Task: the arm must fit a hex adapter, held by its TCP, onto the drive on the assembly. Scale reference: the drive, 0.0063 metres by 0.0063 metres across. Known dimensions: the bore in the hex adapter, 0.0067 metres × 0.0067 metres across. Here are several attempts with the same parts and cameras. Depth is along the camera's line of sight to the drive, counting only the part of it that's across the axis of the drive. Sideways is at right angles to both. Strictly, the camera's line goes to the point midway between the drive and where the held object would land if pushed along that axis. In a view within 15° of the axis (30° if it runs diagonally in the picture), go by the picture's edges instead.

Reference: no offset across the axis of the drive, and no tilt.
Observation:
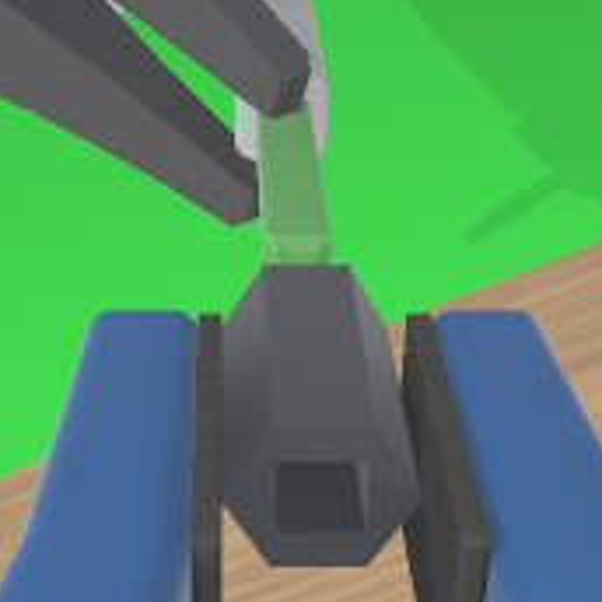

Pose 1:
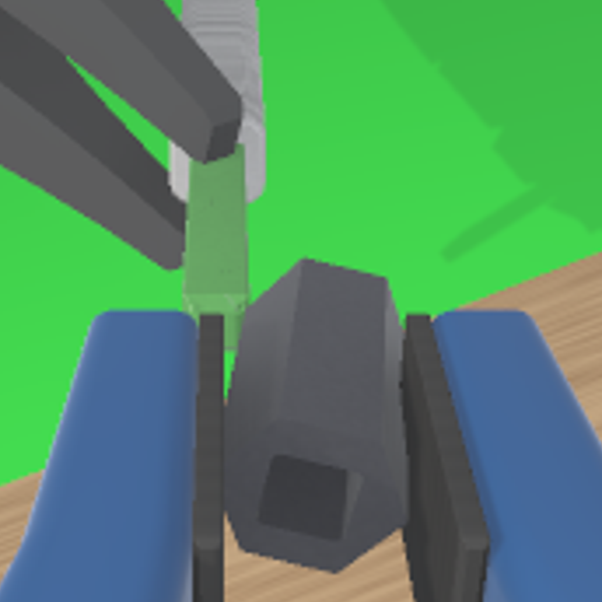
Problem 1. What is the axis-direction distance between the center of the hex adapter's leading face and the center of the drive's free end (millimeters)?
4.2

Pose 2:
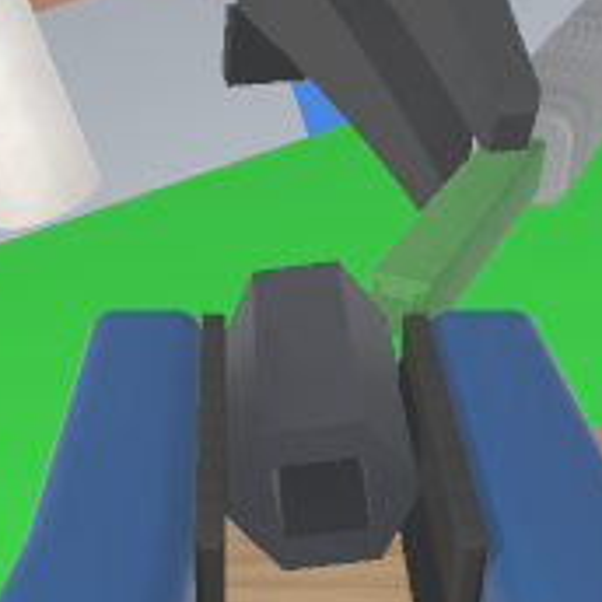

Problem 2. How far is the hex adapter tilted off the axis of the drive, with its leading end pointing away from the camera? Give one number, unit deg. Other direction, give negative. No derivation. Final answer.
17

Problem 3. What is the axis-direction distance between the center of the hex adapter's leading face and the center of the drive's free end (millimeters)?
6.3

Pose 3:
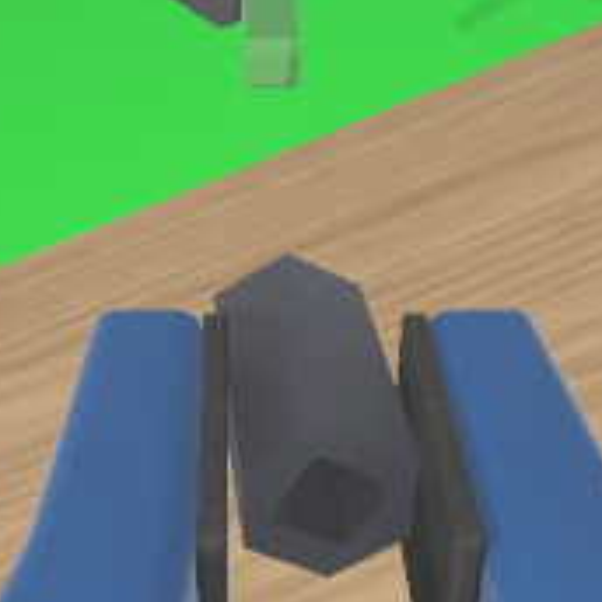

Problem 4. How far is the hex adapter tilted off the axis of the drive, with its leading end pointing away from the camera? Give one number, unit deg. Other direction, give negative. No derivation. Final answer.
7

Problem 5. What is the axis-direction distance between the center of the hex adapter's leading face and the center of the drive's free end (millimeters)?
42.2

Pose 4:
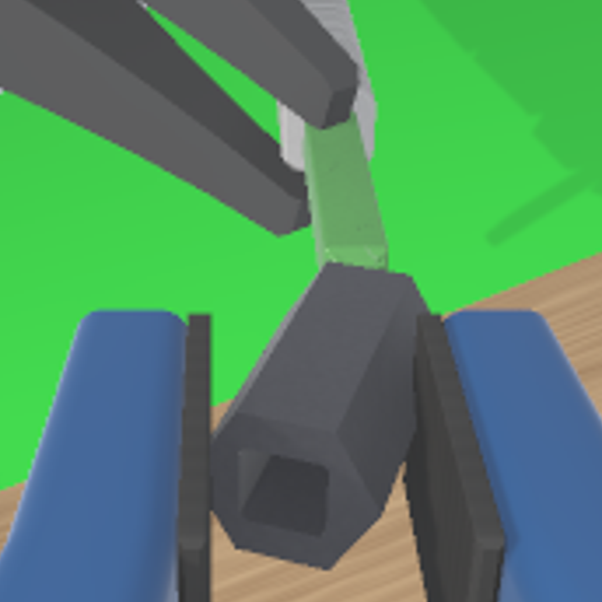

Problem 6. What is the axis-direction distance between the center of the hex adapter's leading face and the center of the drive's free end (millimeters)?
11.4

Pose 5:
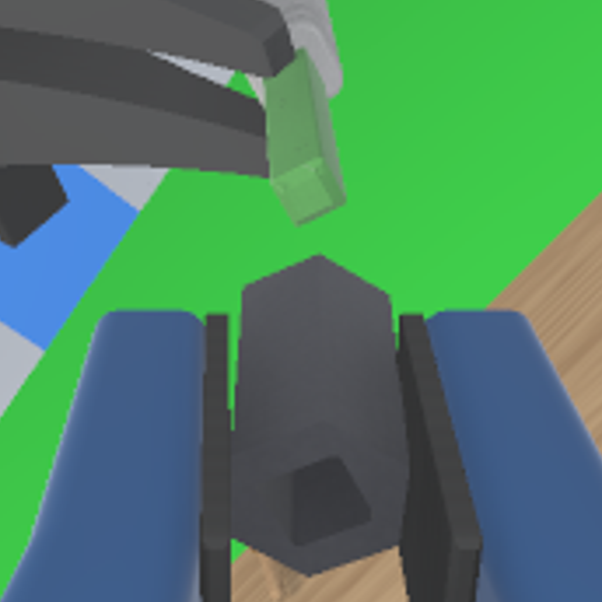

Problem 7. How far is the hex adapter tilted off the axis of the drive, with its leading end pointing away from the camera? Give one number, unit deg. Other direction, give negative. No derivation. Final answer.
-1

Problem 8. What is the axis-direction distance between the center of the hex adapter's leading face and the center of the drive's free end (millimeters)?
24.5

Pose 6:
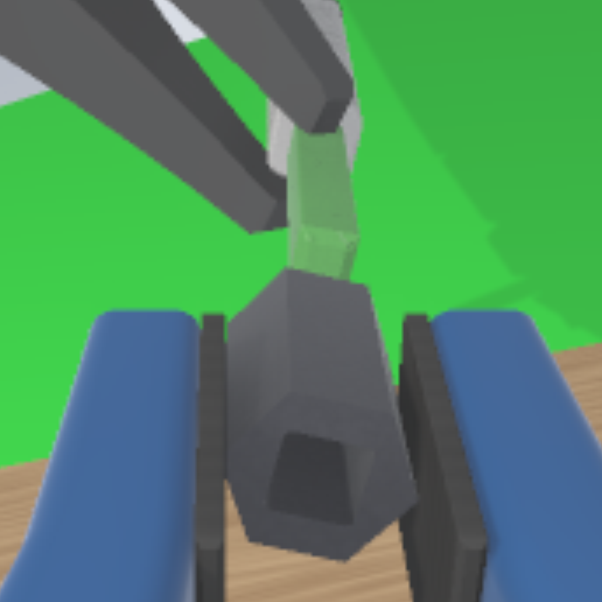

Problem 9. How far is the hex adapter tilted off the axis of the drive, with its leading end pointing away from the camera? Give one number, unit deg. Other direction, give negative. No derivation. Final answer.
3

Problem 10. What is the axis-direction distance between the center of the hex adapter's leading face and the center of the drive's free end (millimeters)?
18.5
